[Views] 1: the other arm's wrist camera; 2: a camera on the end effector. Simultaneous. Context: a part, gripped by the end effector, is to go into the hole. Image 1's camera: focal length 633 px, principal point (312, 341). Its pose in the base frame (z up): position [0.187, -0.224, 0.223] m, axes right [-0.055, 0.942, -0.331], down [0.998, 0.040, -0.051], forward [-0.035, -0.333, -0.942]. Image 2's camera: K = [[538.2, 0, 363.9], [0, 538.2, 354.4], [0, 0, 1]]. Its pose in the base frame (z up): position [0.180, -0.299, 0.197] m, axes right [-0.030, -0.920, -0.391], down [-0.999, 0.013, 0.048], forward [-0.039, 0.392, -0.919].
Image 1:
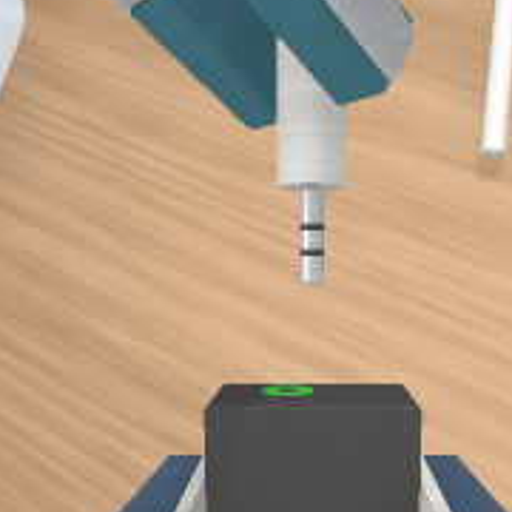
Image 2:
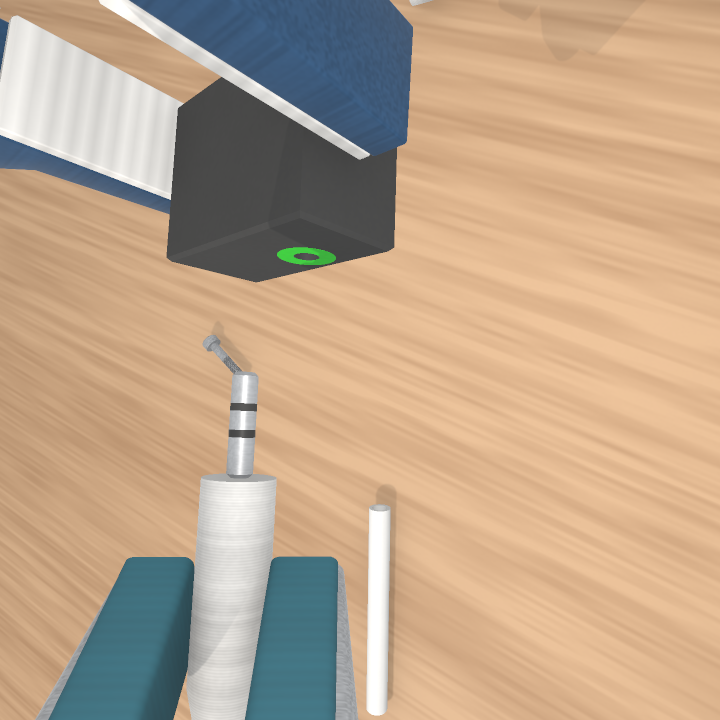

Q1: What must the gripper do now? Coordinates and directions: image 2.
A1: Shift the part 7.5 mm right and 1.0 mm farther from the camera. Then push it straight in.
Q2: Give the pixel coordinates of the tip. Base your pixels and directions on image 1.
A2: (311, 284)
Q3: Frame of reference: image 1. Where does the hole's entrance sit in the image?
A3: (287, 390)
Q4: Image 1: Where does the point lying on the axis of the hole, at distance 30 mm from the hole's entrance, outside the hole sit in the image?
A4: (286, 199)
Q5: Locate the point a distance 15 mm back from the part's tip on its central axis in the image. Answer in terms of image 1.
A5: (311, 179)
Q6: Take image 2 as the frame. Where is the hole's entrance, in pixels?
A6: (306, 256)
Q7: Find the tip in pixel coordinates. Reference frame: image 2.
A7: (245, 372)
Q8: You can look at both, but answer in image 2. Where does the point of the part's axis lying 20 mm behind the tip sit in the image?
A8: (236, 523)
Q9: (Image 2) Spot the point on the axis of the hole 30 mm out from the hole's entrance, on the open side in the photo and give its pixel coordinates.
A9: (296, 469)
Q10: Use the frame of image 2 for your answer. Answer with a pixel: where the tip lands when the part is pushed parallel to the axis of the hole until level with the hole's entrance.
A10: (253, 250)
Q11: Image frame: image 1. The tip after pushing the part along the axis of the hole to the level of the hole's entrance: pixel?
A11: (311, 398)
